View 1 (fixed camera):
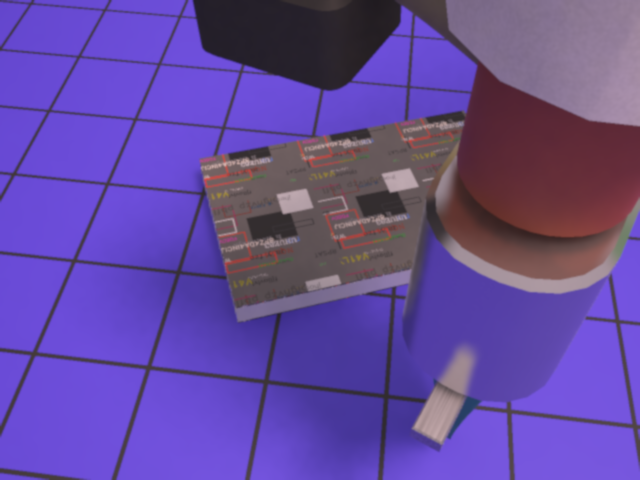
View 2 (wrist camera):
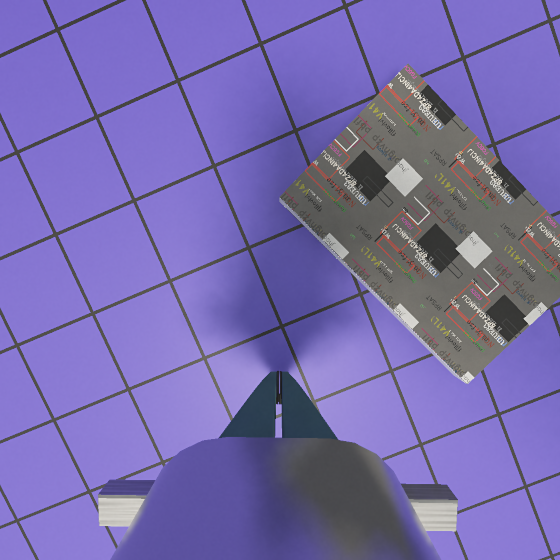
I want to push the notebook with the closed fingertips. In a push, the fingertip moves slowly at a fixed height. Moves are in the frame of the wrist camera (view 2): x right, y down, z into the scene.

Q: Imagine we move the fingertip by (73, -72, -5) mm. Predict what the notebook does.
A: It slides along with almost no turn.

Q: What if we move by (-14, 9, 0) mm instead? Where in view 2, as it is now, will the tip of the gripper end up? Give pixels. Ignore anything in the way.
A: (255, 390)
